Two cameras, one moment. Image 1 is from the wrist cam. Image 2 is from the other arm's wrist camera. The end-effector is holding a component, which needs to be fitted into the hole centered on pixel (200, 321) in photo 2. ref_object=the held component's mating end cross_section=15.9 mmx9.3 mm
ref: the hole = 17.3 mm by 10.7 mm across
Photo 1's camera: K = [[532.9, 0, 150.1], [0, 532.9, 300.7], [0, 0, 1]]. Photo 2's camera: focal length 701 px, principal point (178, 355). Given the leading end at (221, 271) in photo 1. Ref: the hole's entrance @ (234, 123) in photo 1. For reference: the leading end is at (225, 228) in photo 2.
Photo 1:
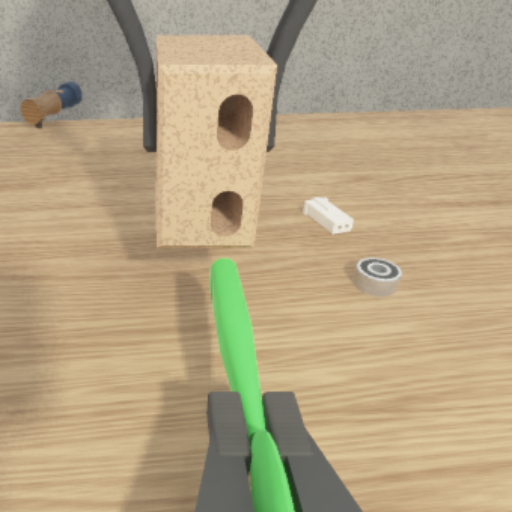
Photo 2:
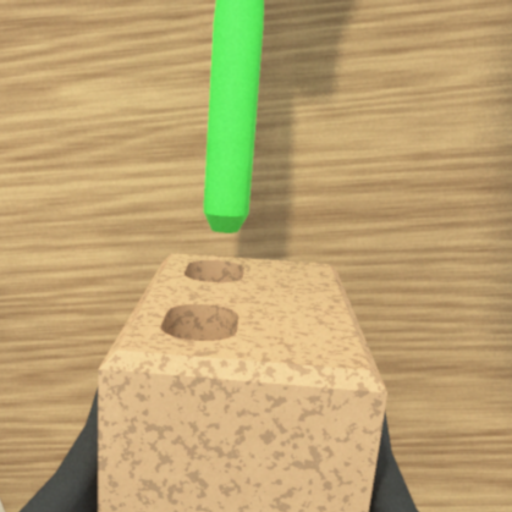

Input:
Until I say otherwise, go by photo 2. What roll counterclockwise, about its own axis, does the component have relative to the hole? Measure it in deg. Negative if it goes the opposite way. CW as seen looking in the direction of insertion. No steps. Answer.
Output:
1

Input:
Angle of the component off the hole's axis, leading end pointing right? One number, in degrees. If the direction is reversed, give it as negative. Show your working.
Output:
Leading end at (225, 228)
30 mm back along its center line: (235, 74)
If it were straight, that would be at (235, 74)
The difference has a component of 0.0 px left
At about 5.15 px/mm, that's 0.0 / 5.15 = 0.0 mm
Its rear end leans asin(0.0 / 30) = 0° that way
Answer: 0

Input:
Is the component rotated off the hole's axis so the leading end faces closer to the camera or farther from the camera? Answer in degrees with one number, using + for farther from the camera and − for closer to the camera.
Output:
0

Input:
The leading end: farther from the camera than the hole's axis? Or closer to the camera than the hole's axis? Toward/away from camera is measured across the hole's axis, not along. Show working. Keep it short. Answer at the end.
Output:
Photo 2: leading end at (225, 228), hole at (200, 321)
Photo 1: leading end at (221, 271), hole at (234, 123)
Let g be the gap along the axis, d the offset away from photo 2's camera, and s the offset to the right in photo 2
s ≈ 3.1 mm
In photo 2 it looks 19.6 mm out along the axis: 0.95 g + 0.31 d - 0.01 s = 19.6
In photo 1 it looks 44.1 mm out along the axis: 0.32 g + 0.86 d - 0.4 s = 44.1
Solving: g = 3.9 mm, d = 51.3 mm
Answer: farther

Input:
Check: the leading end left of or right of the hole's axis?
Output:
right

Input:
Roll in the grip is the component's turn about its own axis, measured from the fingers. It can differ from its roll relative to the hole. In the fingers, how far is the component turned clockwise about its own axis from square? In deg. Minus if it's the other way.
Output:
-1
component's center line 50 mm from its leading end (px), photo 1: (241, 365)
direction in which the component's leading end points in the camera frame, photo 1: [0.00, -0.57, 0.82]
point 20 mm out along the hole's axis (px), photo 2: (208, 178)
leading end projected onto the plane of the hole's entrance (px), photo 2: (223, 248)
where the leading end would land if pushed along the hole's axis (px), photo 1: (220, 265)
